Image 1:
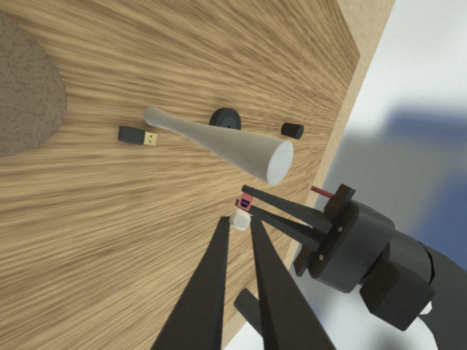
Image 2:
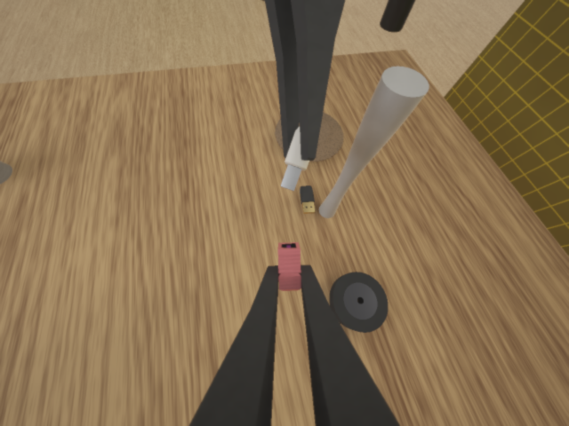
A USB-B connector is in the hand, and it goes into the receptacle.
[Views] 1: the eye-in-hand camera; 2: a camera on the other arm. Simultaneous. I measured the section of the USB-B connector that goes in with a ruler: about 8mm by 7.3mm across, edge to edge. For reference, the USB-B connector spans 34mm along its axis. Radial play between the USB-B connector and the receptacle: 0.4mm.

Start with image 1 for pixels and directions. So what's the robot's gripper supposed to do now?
Tilt the USB-B connector's rear end 21 degrees away from the viewer, pivoting on its tip. Twist it 2 degrees anticlockwise, as seen from its rear end. Then slide it straight in.
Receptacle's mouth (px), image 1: (244, 203)
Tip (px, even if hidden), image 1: (239, 216)
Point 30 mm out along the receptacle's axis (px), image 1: (240, 215)
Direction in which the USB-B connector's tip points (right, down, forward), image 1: [0.04, 0.16, 0.99]
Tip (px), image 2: (287, 188)
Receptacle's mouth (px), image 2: (288, 245)
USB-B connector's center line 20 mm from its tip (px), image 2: (300, 152)
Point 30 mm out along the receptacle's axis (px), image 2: (287, 190)
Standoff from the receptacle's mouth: 31.0 mm
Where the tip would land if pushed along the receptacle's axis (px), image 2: (288, 245)
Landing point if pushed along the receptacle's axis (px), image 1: (244, 203)
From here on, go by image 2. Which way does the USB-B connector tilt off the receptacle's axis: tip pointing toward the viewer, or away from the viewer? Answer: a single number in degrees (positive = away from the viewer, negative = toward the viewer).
0
